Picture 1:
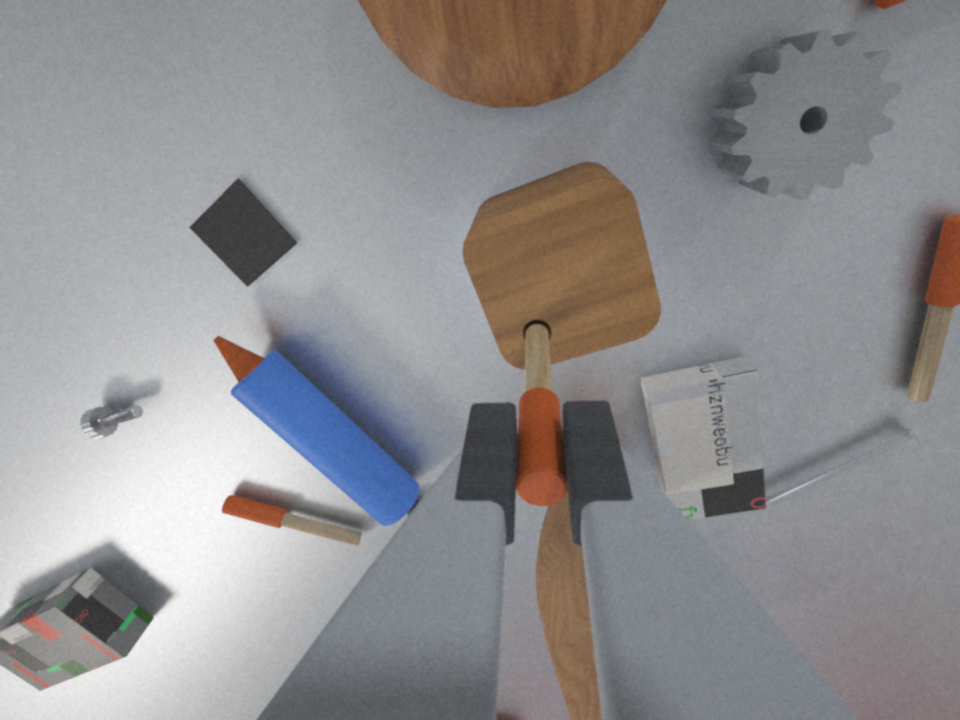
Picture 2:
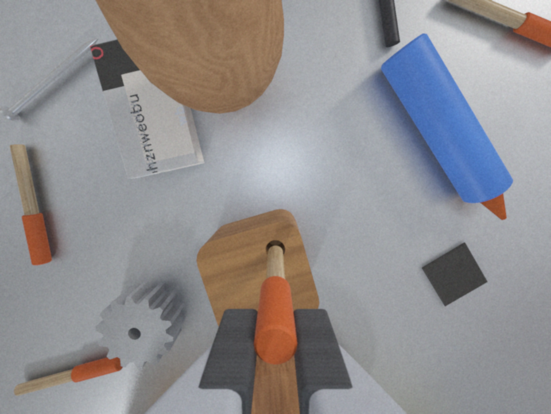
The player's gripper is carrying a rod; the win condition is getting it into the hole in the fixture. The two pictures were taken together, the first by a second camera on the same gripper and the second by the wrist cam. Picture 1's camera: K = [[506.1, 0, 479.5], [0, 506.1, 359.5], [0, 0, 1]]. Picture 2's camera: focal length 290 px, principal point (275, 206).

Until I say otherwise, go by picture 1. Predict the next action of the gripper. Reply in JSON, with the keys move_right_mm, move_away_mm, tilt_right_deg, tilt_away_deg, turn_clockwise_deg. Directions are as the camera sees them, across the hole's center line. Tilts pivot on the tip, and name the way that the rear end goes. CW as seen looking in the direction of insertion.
{"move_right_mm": 0.0, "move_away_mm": 0.6, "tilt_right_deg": 0, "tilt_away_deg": 0, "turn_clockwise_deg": 0}
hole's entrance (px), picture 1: (537, 333)
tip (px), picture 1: (536, 333)
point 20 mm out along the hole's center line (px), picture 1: (538, 369)
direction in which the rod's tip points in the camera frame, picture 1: [0.09, -0.46, 0.88]
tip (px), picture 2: (275, 252)
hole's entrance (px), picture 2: (275, 249)
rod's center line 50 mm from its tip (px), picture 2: (275, 322)
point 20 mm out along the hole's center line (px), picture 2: (275, 267)
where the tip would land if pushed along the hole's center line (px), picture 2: (275, 251)
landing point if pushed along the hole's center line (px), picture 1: (536, 330)
